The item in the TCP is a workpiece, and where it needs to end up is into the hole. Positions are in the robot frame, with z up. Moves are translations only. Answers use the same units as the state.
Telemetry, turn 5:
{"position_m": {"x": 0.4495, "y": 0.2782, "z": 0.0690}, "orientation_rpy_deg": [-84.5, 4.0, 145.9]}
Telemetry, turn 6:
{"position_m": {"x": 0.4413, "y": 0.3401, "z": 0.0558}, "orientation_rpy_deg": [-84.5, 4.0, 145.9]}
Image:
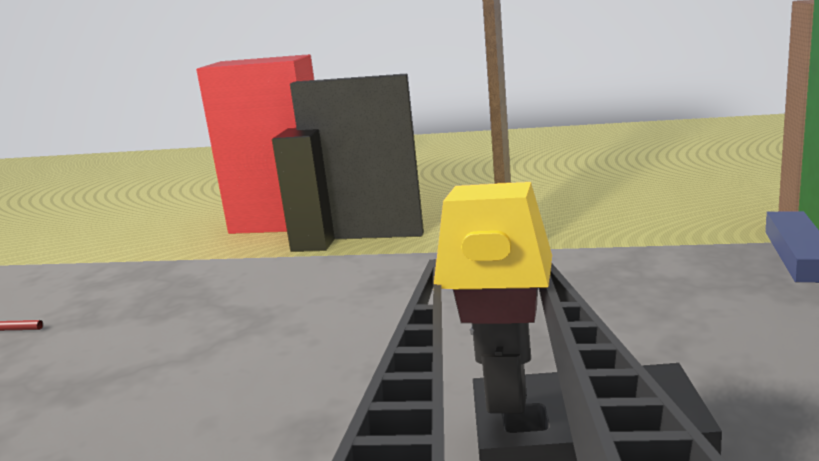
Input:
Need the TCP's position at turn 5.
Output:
{"x": 0.4495, "y": 0.2782, "z": 0.0690}
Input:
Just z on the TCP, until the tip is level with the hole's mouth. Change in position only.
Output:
{"x": 0.0000, "y": 0.0000, "z": -0.0038}
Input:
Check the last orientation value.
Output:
[-84.5, 4.0, 145.9]
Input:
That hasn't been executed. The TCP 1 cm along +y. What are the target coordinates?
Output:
{"x": 0.4413, "y": 0.3501, "z": 0.0558}
